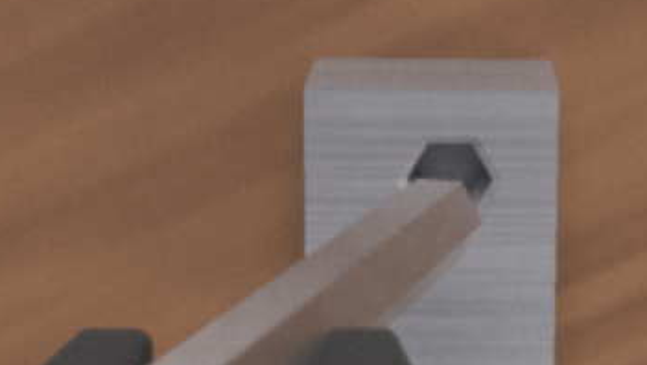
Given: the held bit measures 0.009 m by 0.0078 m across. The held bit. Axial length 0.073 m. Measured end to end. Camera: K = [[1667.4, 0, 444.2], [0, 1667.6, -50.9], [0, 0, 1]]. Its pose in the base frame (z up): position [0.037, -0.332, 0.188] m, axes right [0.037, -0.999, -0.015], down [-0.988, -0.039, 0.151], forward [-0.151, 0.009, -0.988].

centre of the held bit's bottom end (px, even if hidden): [440, 217]
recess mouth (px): [449, 181]
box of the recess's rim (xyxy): [408, 145, 490, 218]
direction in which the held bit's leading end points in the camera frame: [0.27, -0.07, 0.96]
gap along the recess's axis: 18.1 mm
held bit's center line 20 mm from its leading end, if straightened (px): [436, 288]
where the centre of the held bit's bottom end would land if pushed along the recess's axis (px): [443, 167]
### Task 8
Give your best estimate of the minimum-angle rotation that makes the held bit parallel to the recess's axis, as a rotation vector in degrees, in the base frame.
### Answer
[15, -4, 0]
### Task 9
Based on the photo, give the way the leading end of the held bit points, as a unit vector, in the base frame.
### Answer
[-0.06, -0.26, -0.96]
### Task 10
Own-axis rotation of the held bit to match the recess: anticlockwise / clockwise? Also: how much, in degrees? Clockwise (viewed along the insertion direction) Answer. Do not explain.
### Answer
0 degrees
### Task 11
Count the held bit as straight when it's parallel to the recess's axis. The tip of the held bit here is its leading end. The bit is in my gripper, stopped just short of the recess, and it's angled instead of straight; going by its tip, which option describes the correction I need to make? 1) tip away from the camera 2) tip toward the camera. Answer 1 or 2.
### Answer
2
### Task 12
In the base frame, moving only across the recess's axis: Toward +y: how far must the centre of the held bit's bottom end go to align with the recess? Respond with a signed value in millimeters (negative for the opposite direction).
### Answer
-0.7
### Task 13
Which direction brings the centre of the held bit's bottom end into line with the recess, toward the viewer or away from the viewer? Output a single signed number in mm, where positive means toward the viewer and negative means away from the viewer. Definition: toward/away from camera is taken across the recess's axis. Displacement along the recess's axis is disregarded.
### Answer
-1.7
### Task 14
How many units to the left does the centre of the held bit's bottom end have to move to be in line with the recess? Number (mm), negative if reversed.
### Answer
-0.8
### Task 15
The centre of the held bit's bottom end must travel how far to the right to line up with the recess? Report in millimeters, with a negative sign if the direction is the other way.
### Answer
0.8
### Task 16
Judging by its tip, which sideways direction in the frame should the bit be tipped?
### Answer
Left
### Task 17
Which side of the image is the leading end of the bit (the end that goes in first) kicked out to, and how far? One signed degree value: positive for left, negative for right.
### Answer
-15°
